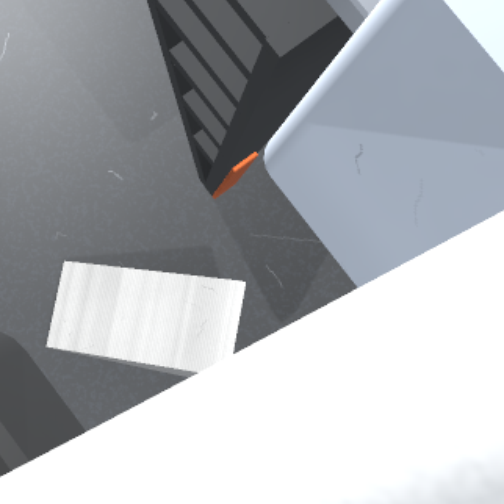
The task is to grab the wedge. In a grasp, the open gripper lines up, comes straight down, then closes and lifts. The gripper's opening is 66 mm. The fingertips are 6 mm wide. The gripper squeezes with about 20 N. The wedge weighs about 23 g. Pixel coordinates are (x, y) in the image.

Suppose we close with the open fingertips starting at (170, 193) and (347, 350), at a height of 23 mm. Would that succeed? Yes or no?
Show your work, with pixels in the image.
Way in: clear.
Between the pads: nothing. They close 4 mm to the side of it.
Answer: No
